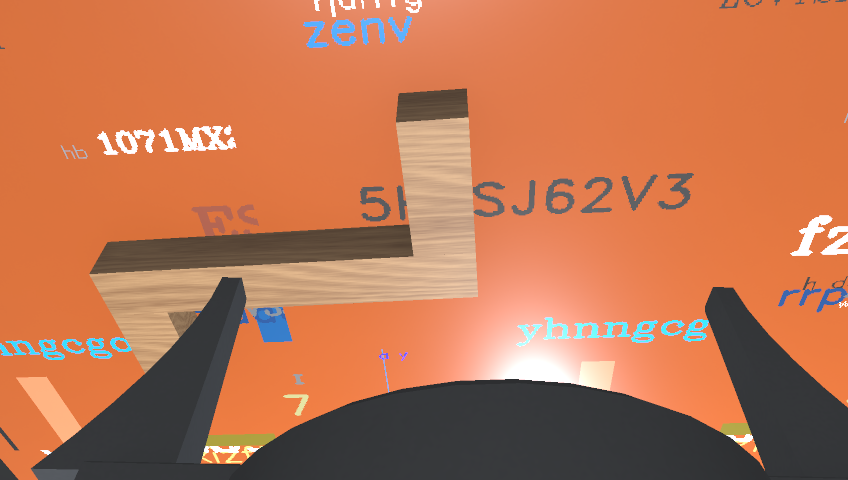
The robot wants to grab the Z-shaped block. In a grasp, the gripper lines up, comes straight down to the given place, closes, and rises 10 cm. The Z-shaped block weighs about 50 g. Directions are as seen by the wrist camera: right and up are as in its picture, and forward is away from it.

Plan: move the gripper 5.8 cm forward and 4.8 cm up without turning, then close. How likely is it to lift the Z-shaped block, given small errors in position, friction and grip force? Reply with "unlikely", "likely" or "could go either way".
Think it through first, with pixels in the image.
Open fingertips: [296, 108] and [623, 114]
Their height above the table: 1.0 cm
Way in: clear.
The fingers overlap it by 0.7 cm from their tips.
Width at the pads: 2.0 cm
Once gripped, the pads press on it head-on.
Weight: about 50 g
Center of mass: [289, 268], 8.3 cm horizontally from the middle of where it's gripped
The pads can hold that.
Answer: likely

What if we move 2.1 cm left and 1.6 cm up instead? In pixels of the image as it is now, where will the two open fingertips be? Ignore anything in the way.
[140, 208] and [604, 218]

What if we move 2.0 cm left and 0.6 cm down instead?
[147, 318] and [611, 327]

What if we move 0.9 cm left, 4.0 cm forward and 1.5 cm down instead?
[249, 335] and [608, 342]

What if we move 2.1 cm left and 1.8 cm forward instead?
[173, 282] and [583, 290]

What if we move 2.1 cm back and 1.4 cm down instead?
[212, 378] and [759, 390]

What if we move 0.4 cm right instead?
[265, 287] and [729, 297]

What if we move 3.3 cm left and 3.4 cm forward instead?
[151, 278] and [523, 285]
